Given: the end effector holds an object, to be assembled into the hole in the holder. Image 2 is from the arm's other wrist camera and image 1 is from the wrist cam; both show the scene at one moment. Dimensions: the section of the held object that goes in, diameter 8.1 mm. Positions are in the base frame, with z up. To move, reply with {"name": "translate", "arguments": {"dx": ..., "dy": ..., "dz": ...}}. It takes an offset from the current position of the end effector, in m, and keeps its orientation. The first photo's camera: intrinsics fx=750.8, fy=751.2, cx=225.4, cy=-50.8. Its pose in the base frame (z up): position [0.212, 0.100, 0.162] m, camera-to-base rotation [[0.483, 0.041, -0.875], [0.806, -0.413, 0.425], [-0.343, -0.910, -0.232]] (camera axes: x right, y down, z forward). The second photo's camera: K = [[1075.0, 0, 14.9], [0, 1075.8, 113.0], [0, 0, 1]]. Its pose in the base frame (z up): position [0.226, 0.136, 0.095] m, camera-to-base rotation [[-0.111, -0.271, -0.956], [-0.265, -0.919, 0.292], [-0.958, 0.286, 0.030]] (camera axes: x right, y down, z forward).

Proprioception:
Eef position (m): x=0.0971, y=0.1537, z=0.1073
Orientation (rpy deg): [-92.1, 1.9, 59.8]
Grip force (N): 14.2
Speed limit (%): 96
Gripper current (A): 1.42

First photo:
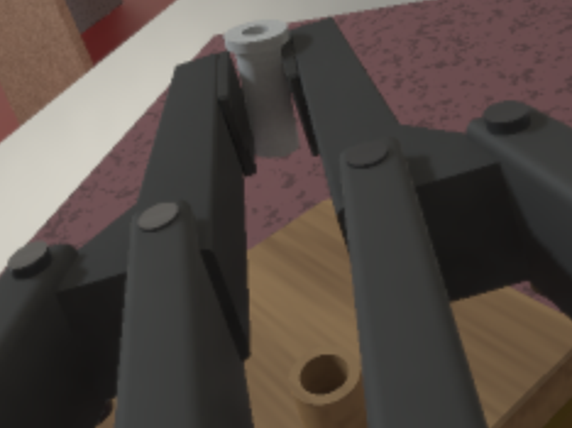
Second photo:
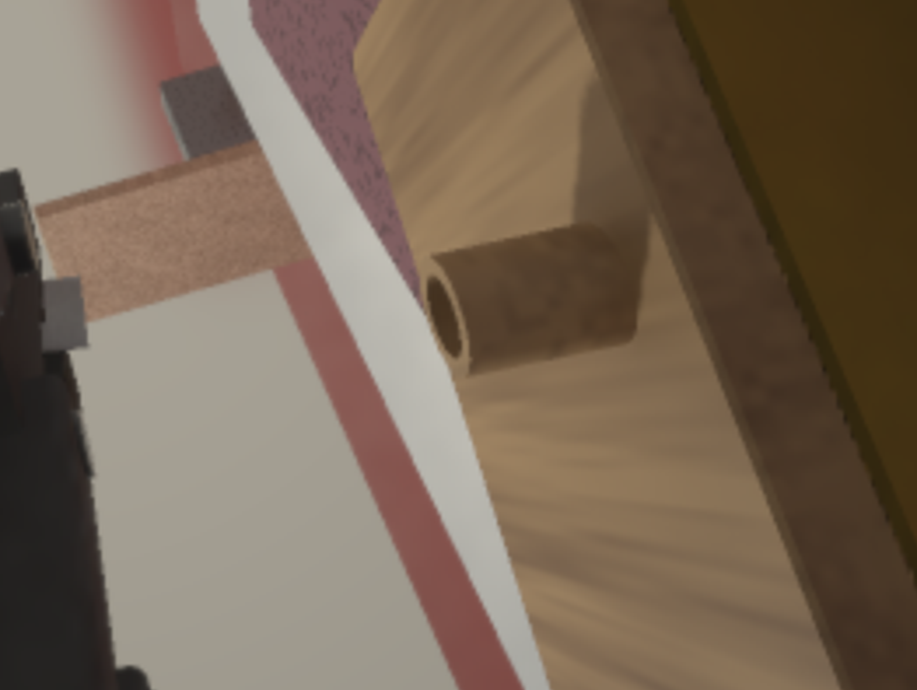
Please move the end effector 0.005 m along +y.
{"name": "translate", "arguments": {"dx": 0.0000, "dy": 0.0050, "dz": 0.0000}}

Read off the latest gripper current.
1.42 A

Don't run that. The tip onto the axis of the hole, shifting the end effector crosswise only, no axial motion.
{"name": "translate", "arguments": {"dx": 0.0101, "dy": -0.0090, "dz": 0.0007}}
